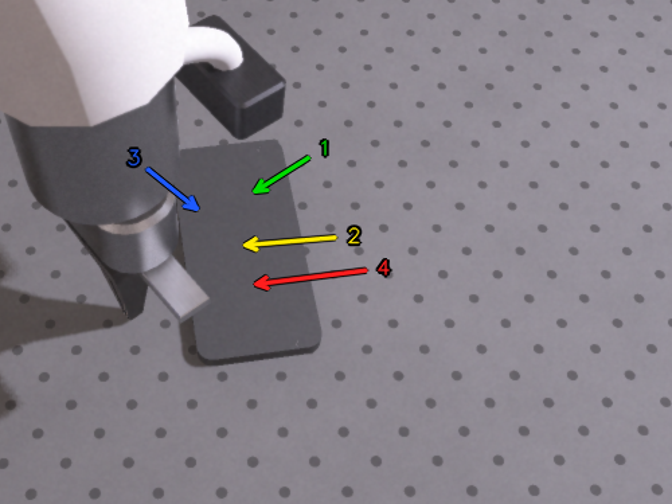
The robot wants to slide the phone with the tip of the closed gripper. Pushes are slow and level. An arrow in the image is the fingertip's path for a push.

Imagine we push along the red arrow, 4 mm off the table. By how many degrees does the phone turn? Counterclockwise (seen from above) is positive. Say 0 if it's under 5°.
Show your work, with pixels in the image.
The push goes from (365, 270) to (256, 284).
In the image, it goes mostly left.
The center of mass is at (242, 245).
The push's line passes below the center of mass.
Pushing left, below the center of mass, turns it clockwise.
Answer: -21
